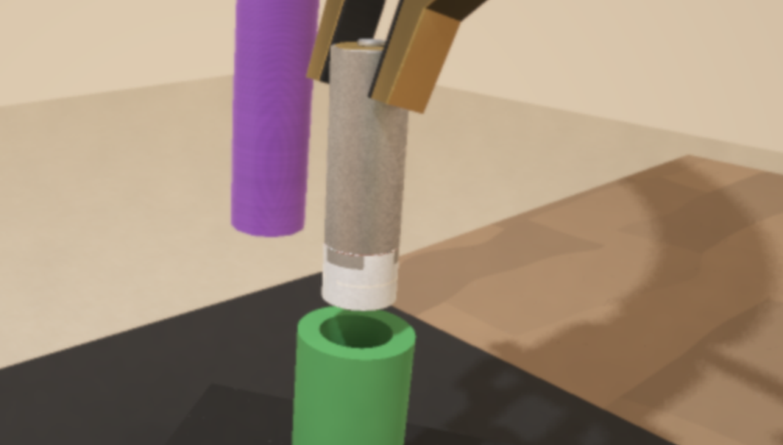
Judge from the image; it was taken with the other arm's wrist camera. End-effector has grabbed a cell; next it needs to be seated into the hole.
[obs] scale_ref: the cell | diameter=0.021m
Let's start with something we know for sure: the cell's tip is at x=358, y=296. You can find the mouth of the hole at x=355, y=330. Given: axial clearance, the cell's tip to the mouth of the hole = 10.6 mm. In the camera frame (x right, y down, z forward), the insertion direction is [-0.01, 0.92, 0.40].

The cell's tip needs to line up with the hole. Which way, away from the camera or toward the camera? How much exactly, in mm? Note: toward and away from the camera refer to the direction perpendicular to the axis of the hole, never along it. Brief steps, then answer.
Tip at x=358, y=296, hole at x=355, y=330
Gap along the axis ≈ 10.6 mm
Pushed straight in, it lands at x=356, y=329
Its miss has a component of 1.3 px away from the camera
Scale that way ≈ 1.56 px/mm
Offset = 1.3 / 1.56 = 0.8 mm
Answer: 0.8 mm toward

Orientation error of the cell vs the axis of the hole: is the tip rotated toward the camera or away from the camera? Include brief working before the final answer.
Tip at x=358, y=296
50 mm back along its center line: x=367, y=123
If it were straight, that would be at x=372, y=124
The difference has a component of 1.4 px away from the camera
At about 0.88 px/mm, that's 1.4 / 0.88 = 1.6 mm
Its rear end leans asin(1.6 / 50) = 2° that way, so its tip points toward the camera
Answer: Toward

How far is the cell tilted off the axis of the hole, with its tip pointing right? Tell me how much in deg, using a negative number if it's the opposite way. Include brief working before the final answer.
Tip at x=358, y=296
50 mm back along its center line: x=367, y=123
If it were straight, that would be at x=372, y=124
The difference has a component of 4.7 px left
At about 3.83 px/mm, that's 4.7 / 3.83 = 1.2 mm
Its rear end leans asin(1.2 / 50) = 1° that way, so its tip points right
Answer: +1

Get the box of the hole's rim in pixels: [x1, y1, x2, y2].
[319, 314, 393, 348]

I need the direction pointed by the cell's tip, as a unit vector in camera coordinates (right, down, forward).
[0.01, 0.93, 0.37]
